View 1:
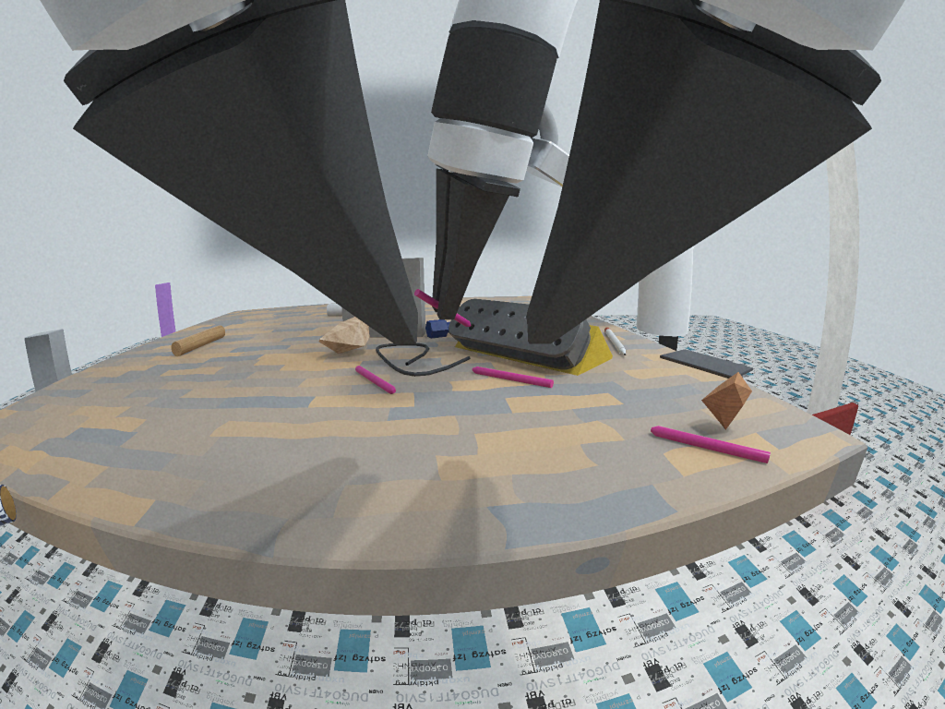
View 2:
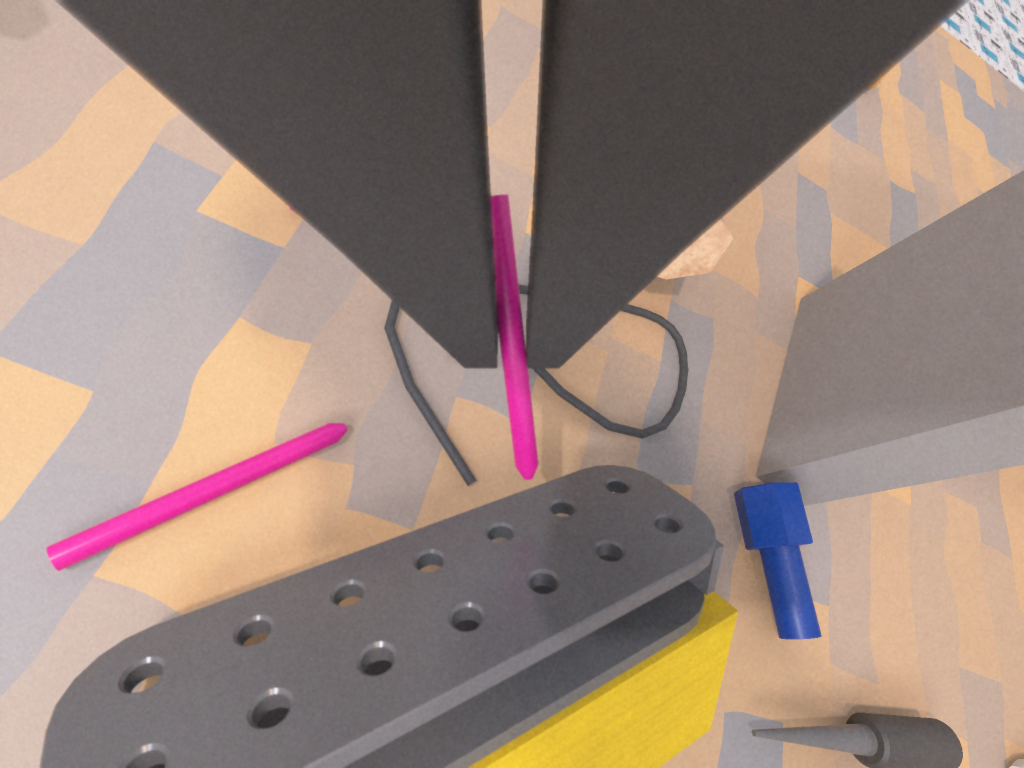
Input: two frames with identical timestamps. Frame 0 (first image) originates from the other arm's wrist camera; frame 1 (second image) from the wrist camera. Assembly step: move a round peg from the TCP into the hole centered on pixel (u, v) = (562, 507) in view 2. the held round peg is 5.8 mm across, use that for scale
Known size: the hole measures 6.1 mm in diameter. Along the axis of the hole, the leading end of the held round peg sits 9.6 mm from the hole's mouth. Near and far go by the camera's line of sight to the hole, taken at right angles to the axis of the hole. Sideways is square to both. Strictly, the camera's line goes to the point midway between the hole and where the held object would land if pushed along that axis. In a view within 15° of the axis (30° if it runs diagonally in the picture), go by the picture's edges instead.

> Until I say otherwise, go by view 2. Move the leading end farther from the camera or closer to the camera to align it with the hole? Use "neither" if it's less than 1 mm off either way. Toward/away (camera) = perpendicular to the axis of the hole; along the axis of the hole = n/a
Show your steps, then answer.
View 2: leading end at (528, 477), hole at (562, 507)
View 1: leading end at (469, 325), hole at (471, 326)
Let g be the gap along the axis, d the offset away from view 2's camera, and s the offset to the right in view 2
s ≈ -8.8 mm
In view 2 it looks 6.6 mm out along the axis: 0.79 g + 0.61 d + 0.02 s = 6.6
In view 1 it looks 0.0 mm across the axis (right is positive): -0.99 d + 0.17 s = 0.0
Solving: g = 9.7 mm, d = -1.5 mm
=> Farther

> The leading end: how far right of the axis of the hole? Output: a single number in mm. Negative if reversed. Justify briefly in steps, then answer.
Leading end at (528, 477), hole at (562, 507)
Gap along the axis ≈ 9.6 mm
Pushed straight in, it lands at (527, 509)
Its miss has a component of 34.7 px left
Scale that way ≈ 3.92 px/mm
Offset = 34.7 / 3.92 = 8.9 mm
=> -8.9

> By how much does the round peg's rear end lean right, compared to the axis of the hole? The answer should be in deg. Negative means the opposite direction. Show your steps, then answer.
Leading end at (528, 477)
50 mm back along its center line: (504, 273)
If it were straight, that would be at (531, 278)
The difference has a component of 29.5 px left
At about 4.61 px/mm, that's 29.5 / 4.61 = 6.4 mm
Its rear end leans asin(6.4 / 50) = 7° that way, so its leading end points right
=> -7

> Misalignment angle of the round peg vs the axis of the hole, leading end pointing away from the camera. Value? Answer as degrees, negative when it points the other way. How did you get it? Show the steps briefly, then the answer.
If it were straight, the round peg would be seen about 55° from end-on
It's seen about 65° from end-on
Its rear end leans 65 - 55 = 10° farther from the camera, so its leading end points closer to the camera
=> -10

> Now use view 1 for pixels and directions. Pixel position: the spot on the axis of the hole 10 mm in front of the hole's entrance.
(465, 320)

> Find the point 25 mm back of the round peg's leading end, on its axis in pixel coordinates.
(451, 314)

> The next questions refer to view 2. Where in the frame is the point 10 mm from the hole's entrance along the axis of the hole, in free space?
(564, 474)

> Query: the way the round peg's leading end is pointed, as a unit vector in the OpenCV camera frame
[0.12, 0.96, 0.26]

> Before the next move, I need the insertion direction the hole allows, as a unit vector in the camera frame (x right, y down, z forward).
[0.00, 0.91, 0.42]

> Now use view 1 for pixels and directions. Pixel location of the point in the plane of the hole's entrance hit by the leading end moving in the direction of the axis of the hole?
(475, 331)
